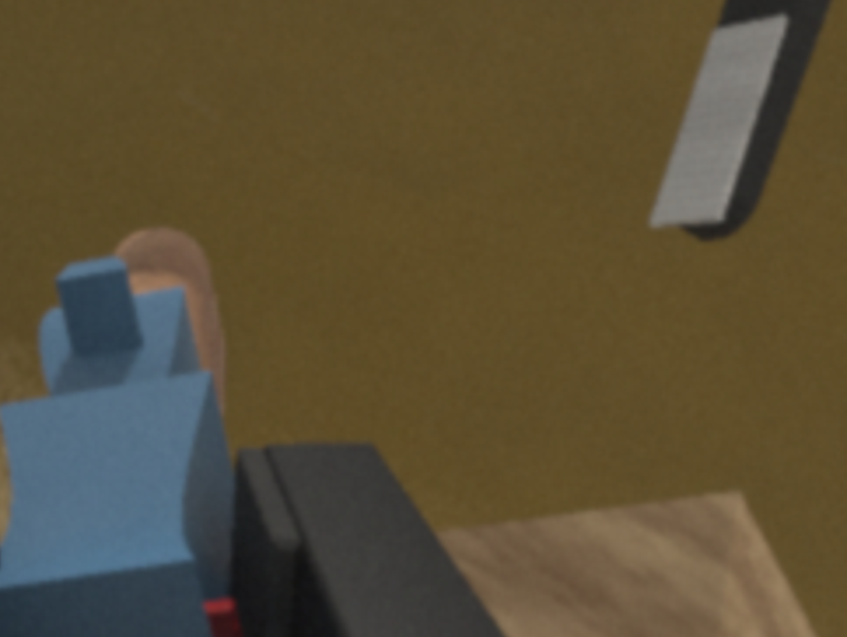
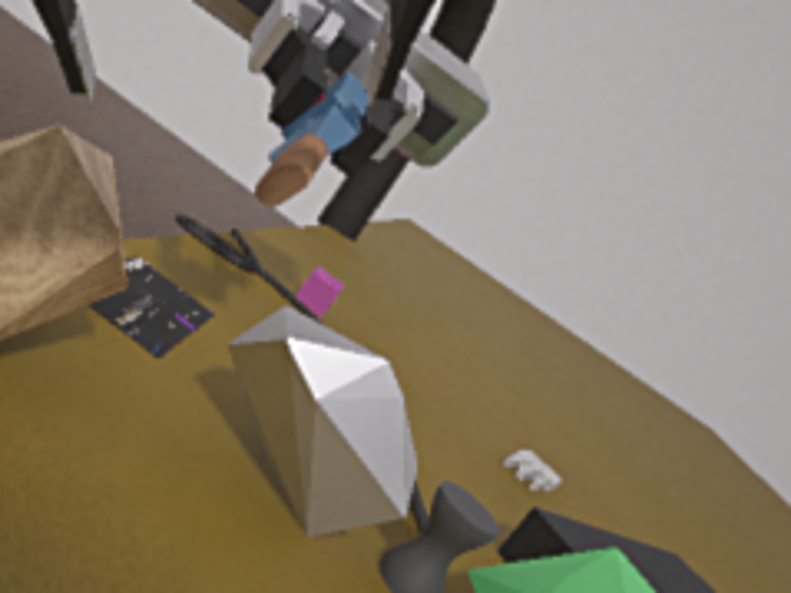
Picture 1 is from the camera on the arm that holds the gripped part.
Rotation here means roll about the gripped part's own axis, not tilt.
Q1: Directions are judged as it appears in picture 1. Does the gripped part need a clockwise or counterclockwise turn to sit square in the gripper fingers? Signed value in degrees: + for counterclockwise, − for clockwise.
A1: -13.3
